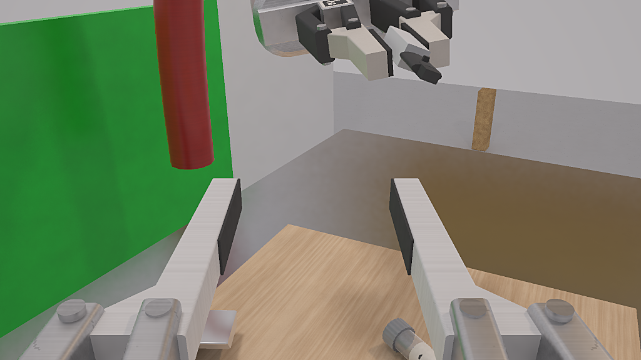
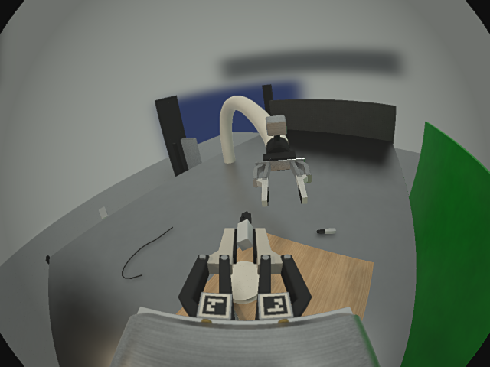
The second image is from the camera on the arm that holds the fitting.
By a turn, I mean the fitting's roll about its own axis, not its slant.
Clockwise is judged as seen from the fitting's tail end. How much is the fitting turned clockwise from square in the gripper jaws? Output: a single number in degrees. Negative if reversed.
-30
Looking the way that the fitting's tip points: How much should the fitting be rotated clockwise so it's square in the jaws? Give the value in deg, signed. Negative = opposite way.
30
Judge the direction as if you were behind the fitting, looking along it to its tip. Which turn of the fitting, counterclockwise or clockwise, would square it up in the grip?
Clockwise
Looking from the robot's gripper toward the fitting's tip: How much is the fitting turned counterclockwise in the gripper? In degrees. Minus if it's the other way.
30
